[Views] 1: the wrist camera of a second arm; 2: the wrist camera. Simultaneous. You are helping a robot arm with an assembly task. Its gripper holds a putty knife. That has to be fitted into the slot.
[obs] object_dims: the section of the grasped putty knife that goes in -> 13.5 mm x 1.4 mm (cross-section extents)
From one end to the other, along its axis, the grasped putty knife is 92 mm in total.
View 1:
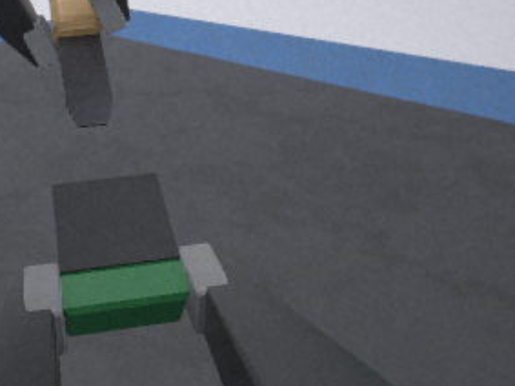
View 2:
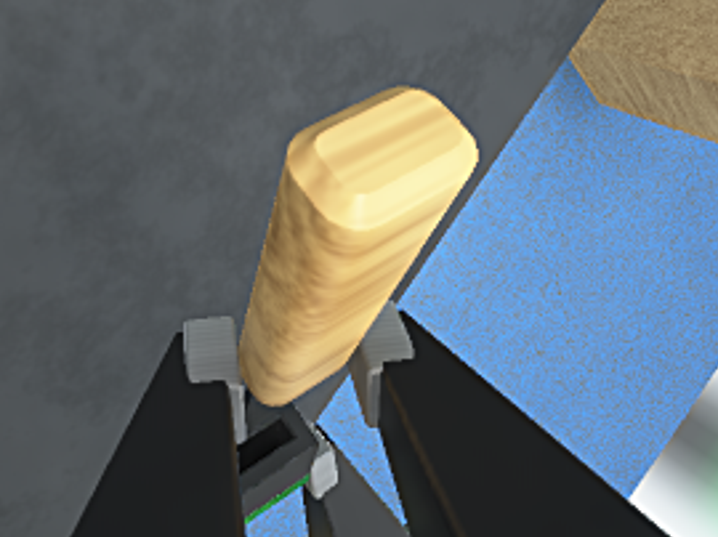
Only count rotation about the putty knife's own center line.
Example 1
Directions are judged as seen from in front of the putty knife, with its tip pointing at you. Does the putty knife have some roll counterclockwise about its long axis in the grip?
no

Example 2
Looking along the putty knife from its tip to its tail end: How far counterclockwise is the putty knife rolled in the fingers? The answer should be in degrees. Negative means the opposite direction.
-26

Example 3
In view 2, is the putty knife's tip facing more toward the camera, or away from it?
away

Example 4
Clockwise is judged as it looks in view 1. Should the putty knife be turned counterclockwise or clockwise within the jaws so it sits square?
counterclockwise

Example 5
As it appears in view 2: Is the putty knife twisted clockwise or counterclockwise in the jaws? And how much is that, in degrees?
counterclockwise, 26°
